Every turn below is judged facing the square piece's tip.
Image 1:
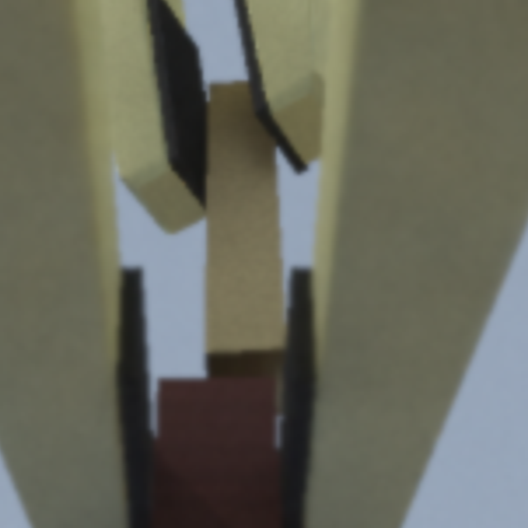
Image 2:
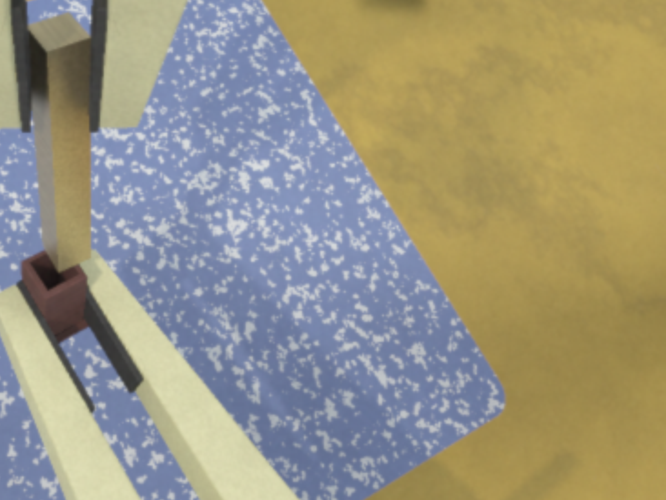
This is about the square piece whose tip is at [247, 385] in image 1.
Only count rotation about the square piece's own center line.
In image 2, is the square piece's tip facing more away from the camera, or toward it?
away
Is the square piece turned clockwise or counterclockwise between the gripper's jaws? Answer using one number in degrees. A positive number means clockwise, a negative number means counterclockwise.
+26
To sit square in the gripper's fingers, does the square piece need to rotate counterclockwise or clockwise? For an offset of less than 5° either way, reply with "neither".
counterclockwise
